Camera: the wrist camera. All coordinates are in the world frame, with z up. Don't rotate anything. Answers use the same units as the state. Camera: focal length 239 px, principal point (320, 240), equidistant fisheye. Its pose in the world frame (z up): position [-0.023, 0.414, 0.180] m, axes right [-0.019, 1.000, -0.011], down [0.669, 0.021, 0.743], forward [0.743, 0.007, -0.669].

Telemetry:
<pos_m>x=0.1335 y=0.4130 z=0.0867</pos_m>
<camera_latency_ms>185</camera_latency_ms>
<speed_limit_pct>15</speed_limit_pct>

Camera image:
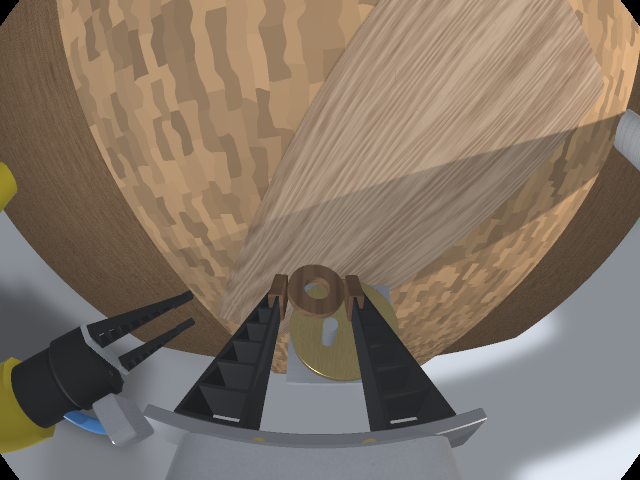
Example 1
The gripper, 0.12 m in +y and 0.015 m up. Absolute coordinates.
x=0.1335 y=0.5330 z=0.1017

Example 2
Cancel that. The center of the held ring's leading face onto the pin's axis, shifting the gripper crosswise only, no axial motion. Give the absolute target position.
x=0.1335 y=0.4284 z=0.0869
